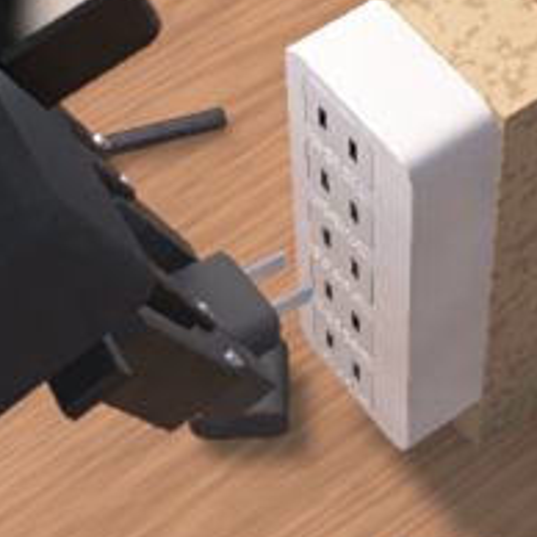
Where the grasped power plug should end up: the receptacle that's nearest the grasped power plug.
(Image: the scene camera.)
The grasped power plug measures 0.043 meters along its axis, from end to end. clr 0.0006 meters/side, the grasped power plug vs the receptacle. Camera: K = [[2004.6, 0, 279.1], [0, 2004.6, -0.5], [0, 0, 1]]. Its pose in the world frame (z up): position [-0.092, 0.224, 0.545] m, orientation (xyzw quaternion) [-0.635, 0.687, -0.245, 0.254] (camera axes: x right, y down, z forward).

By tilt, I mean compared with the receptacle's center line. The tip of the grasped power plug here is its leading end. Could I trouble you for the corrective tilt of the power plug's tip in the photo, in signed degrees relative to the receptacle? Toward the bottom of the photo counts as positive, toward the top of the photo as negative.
-5°

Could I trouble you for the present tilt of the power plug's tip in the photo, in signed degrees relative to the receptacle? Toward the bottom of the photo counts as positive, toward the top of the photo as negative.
+5°

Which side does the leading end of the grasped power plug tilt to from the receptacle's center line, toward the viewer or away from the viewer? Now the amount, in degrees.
9° away

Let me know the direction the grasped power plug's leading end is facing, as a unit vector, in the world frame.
[0.51, -0.84, -0.18]

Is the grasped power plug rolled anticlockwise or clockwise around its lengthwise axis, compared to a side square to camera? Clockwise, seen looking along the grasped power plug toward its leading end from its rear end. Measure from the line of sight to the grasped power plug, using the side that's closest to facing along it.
Anticlockwise

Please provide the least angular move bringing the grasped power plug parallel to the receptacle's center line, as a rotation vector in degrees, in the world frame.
[-9, -6, 0]

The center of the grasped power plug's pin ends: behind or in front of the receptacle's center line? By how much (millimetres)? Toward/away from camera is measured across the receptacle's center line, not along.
Unclear from this view: somewhere between 4 mm in front and 7 mm behind. A closer look or another angle would help.

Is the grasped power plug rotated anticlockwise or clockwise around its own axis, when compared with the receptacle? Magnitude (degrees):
0°

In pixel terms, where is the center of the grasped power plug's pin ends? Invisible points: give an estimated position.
[298, 275]

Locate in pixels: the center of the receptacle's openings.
[340, 253]

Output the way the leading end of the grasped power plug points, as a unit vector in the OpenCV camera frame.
[0.81, -0.32, 0.49]

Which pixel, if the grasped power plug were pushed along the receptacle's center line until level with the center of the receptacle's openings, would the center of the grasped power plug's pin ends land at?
[339, 249]
